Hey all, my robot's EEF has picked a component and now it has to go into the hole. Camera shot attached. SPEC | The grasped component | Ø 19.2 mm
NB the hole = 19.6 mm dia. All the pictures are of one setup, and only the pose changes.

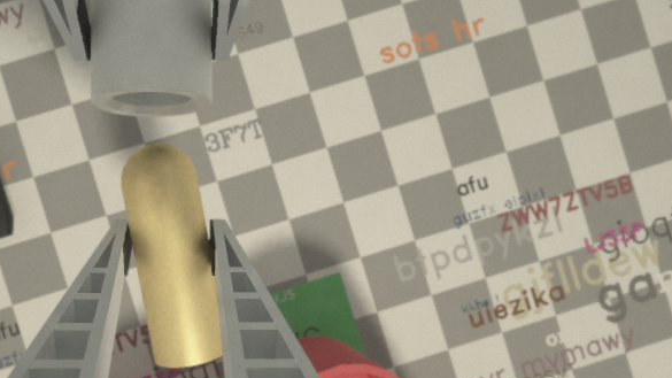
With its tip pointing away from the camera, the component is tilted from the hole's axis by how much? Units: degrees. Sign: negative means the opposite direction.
-5
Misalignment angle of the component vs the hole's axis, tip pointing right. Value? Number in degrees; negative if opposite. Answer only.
-11
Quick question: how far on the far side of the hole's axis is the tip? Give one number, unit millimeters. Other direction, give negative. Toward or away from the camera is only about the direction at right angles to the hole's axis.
+2
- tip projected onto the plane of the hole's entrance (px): (152, 106)

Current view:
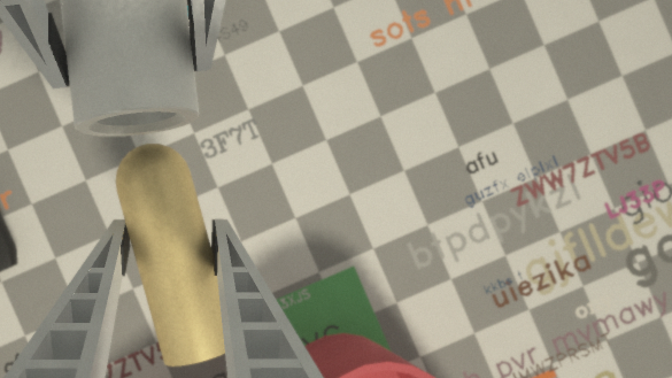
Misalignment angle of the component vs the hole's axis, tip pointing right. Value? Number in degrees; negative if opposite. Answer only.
-9
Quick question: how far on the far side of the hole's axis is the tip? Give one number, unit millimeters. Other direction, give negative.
+8
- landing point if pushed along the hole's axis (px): (141, 130)
